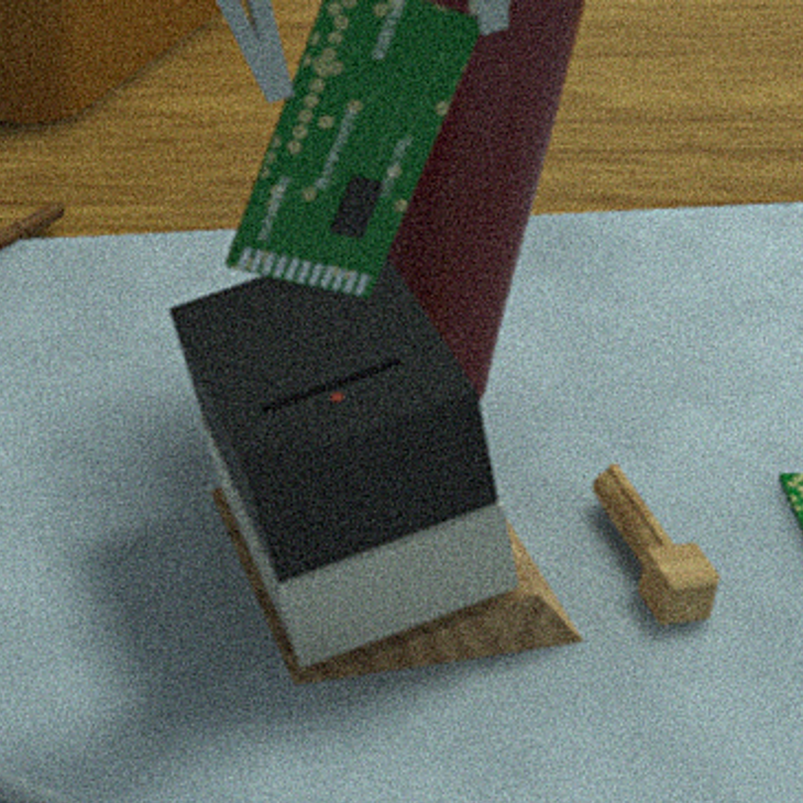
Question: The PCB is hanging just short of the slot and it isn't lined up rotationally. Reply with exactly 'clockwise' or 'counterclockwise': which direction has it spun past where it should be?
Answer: clockwise
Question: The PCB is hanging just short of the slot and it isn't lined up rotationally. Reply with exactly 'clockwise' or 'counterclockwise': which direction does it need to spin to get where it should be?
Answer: counterclockwise
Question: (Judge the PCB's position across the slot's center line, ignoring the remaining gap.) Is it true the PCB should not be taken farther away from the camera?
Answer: No
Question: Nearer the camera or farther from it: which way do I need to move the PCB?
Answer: Farther from it.
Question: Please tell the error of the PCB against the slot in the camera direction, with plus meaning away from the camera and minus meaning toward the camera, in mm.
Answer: -3.6 mm
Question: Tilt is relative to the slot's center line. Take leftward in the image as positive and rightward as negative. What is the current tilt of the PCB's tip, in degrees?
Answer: 33°
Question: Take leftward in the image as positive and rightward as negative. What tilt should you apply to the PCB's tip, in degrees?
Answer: -33°
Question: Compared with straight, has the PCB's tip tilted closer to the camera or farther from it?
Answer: Closer to the camera.
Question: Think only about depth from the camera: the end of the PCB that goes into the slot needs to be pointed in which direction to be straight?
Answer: Away from the camera
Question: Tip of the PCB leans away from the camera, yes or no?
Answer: No
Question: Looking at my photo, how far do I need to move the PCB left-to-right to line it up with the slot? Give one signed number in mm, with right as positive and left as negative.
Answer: +0.9 mm
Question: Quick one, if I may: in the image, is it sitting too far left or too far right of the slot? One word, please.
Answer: left
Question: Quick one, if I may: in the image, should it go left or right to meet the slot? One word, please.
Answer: right
